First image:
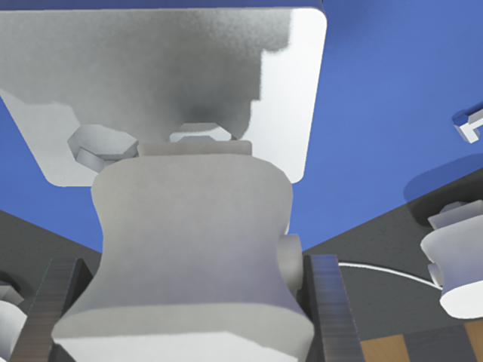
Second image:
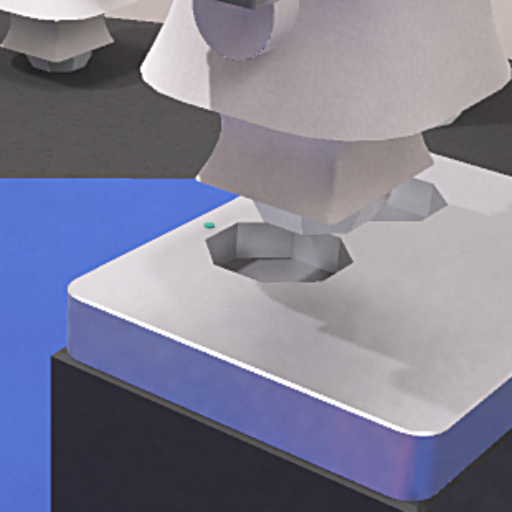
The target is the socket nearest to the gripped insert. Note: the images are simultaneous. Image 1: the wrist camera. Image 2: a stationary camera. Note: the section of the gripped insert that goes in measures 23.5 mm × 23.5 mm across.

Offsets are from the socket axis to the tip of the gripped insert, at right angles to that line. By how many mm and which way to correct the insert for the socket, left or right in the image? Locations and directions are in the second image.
5.3 mm left
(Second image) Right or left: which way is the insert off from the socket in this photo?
It's off to the right.
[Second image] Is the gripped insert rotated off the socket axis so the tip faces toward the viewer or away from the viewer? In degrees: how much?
away, 1°
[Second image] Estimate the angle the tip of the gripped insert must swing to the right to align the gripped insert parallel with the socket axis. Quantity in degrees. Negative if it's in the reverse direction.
-1
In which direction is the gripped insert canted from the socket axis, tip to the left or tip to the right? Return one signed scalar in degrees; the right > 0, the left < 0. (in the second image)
1
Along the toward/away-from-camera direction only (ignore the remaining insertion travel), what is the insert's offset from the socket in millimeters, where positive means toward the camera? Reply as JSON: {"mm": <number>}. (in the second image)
{"mm": 3.0}
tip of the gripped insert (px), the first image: (199, 156)
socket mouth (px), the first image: (202, 149)
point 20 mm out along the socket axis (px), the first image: (199, 192)
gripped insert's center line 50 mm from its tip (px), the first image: (192, 298)
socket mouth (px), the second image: (278, 250)
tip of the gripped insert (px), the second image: (313, 210)
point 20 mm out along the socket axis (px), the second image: (289, 142)
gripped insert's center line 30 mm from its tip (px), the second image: (330, 35)
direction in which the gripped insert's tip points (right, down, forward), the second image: [-0.03, 0.81, 0.58]
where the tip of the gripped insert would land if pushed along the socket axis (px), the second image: (307, 260)
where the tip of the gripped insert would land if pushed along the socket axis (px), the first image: (200, 137)
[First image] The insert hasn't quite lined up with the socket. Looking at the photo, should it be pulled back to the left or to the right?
It should be pulled back to the right.
